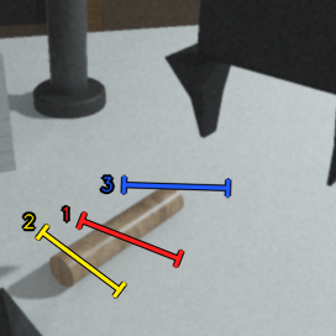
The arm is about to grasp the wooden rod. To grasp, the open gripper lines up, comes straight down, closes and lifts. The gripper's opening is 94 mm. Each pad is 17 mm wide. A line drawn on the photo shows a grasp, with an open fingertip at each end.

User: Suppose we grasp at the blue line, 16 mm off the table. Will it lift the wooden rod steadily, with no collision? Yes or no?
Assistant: No
